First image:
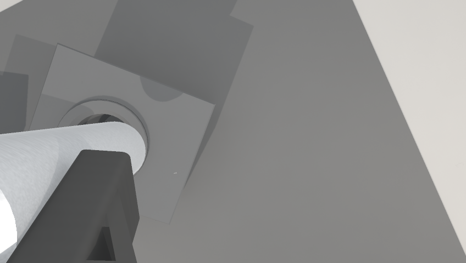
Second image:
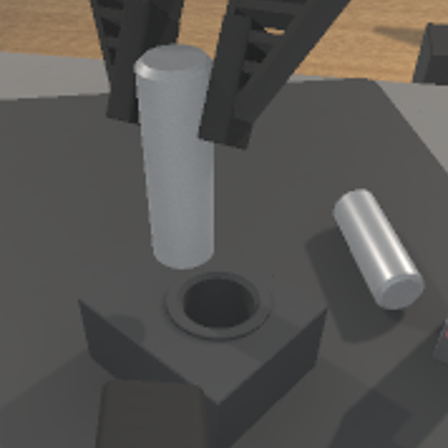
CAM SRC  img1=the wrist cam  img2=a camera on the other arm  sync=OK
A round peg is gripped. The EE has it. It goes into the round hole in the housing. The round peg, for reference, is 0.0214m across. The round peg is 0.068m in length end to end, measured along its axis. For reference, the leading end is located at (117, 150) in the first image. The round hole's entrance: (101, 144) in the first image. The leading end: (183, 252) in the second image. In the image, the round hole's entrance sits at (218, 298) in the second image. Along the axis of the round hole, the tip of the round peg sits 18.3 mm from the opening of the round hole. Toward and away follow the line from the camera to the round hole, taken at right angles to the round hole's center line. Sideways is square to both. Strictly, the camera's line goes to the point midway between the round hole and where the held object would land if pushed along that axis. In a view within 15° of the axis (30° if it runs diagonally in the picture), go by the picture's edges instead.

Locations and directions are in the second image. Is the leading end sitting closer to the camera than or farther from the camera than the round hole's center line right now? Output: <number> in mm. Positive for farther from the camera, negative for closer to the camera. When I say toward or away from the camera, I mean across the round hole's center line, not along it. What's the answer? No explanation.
+4.3
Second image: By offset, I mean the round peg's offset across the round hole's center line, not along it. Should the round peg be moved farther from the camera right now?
No
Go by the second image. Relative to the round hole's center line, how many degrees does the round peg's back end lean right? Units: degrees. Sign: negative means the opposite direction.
-1
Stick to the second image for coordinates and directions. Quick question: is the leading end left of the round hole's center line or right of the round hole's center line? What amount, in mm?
left, 12.4 mm
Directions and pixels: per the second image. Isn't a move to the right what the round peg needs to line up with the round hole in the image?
Yes
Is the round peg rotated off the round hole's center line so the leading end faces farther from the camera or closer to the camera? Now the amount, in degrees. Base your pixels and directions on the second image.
farther, 1°
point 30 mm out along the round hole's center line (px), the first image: (61, 159)
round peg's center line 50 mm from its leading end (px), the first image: (17, 193)
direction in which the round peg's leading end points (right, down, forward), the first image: [-0.09, -0.08, 0.99]
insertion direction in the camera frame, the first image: [-0.09, -0.10, 0.99]
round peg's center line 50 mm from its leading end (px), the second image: (177, 119)
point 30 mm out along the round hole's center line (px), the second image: (220, 233)
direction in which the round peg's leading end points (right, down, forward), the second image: [0.04, 0.68, 0.73]
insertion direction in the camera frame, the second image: [0.02, 0.70, 0.72]
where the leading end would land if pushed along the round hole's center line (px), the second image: (185, 290)
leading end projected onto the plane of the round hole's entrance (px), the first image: (132, 142)
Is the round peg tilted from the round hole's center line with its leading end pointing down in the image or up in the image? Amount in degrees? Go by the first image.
down, 1°
